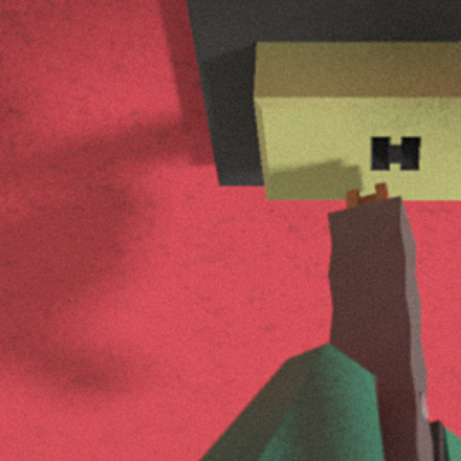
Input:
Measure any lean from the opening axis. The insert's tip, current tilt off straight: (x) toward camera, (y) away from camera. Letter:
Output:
y
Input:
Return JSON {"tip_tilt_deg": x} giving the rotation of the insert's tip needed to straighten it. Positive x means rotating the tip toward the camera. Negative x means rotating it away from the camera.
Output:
{"tip_tilt_deg": 11}
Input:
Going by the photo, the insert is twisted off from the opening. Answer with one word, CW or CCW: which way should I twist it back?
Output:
CW
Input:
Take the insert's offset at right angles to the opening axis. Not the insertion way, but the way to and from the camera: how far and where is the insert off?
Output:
3 mm too far from the camera
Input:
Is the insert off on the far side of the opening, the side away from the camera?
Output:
Yes
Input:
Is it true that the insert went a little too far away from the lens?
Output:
Yes
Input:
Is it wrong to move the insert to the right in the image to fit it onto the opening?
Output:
No
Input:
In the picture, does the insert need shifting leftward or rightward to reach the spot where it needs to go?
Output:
It needs shifting rightward.
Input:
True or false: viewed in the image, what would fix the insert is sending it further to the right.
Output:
True
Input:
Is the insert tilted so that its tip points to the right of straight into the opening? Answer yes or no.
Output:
no
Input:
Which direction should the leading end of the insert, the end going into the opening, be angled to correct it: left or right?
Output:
right
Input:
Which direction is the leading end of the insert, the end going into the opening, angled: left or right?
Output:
left
